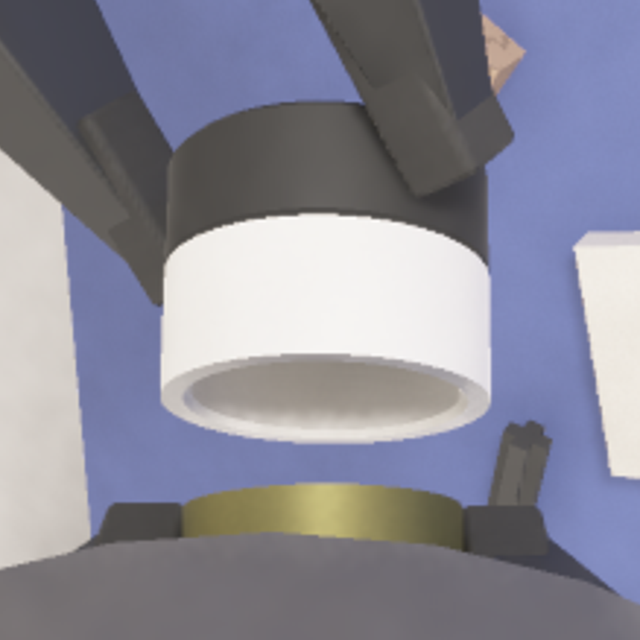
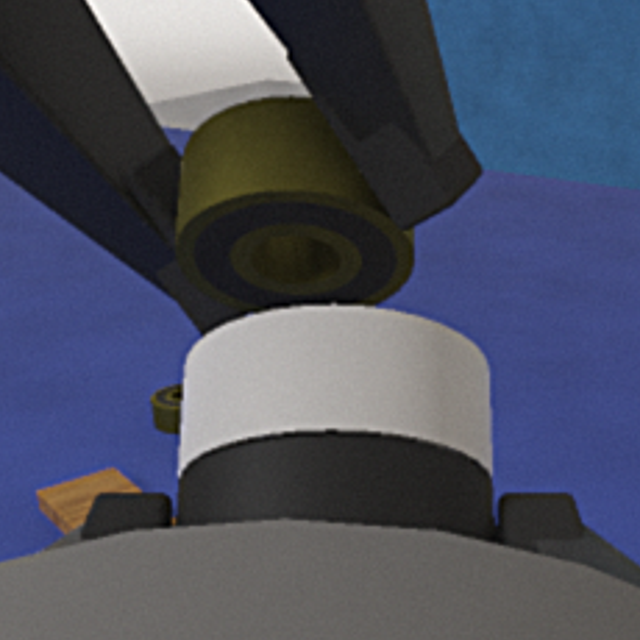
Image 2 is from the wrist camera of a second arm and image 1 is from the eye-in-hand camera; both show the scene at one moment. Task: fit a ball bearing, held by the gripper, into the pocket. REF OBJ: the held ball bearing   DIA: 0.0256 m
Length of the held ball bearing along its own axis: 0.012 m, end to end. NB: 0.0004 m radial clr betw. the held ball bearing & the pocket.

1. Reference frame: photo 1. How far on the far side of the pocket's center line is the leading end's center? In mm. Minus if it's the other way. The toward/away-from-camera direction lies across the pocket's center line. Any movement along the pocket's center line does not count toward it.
-6.2
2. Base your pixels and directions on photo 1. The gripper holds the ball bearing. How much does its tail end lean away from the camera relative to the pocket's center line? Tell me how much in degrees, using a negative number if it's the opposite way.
+1
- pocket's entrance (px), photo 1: [326, 404]
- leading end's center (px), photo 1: [323, 510]
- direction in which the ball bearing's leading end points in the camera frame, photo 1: [-0.02, -0.99, 0.17]
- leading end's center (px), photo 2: [296, 261]
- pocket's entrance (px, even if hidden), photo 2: [337, 378]
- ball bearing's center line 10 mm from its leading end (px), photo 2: [298, 183]
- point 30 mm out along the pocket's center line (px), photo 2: [340, 143]
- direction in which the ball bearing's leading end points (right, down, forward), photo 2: [0.00, 0.93, -0.37]
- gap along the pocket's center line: 11.8 mm
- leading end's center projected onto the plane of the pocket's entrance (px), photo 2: [293, 360]
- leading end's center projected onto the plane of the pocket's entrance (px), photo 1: [324, 386]
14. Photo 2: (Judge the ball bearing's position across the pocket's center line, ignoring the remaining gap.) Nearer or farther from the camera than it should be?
nearer
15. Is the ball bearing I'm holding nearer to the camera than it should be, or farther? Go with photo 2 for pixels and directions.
It's nearer than it should be.
